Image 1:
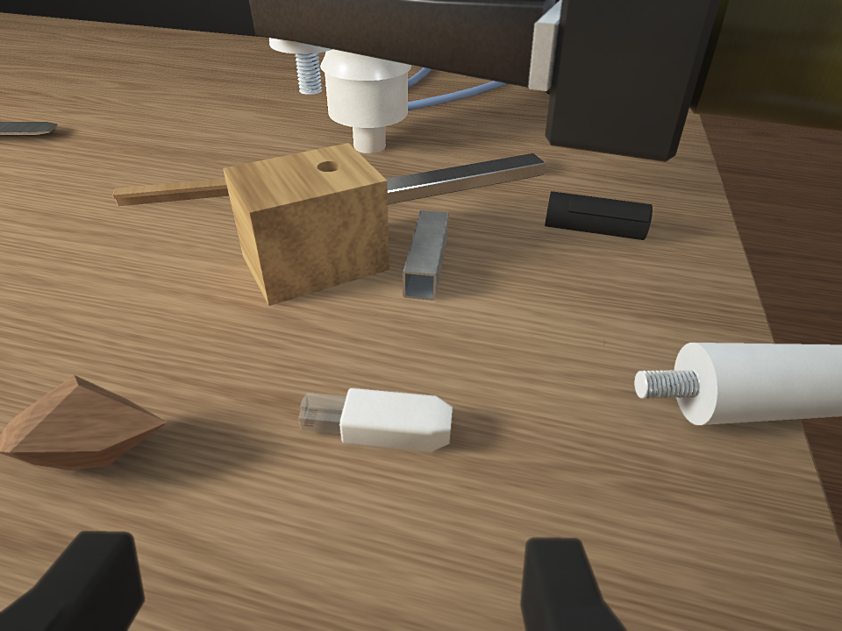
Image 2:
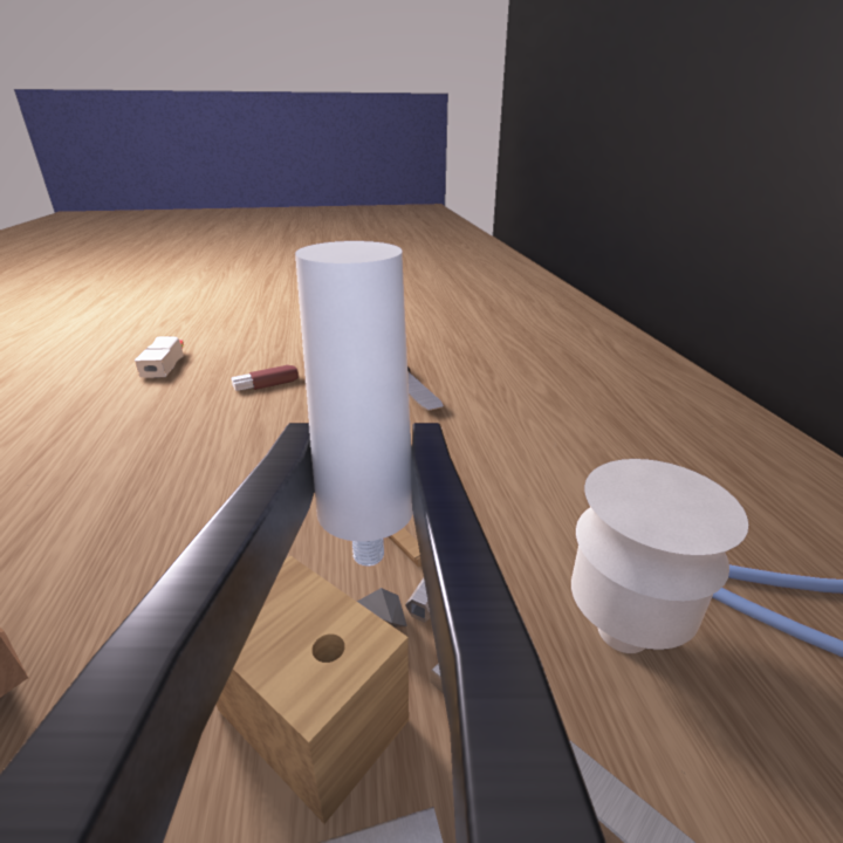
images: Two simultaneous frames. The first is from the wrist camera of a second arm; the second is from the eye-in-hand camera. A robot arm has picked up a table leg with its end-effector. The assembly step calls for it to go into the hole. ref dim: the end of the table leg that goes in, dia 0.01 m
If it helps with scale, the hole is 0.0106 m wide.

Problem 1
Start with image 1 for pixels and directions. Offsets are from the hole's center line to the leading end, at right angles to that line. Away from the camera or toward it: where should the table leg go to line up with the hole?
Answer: Toward it
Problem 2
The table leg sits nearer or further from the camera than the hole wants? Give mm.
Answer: Further, 18.6 mm.
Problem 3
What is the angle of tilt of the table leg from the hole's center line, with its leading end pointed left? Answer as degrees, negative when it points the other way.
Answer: 0
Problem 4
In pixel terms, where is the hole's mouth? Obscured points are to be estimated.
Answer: (328, 166)
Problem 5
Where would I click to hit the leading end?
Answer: (310, 91)
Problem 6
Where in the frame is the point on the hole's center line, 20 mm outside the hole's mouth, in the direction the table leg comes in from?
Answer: (324, 122)
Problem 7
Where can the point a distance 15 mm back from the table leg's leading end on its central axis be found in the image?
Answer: (306, 54)
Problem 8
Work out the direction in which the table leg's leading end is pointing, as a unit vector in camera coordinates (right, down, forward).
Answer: [-0.02, 0.76, 0.65]
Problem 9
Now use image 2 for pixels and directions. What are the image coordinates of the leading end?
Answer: (368, 555)
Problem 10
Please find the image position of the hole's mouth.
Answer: (328, 648)
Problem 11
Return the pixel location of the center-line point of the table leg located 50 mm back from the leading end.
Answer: (360, 419)
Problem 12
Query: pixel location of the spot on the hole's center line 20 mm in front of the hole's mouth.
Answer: (322, 605)
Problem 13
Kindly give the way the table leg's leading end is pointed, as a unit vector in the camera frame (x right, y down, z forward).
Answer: [0.00, 0.87, 0.50]
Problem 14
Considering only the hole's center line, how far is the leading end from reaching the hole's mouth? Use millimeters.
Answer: 26.8 mm
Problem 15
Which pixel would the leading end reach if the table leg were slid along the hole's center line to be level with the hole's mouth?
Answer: (372, 612)
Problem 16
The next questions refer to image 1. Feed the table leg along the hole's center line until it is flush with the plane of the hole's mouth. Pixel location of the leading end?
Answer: (317, 149)
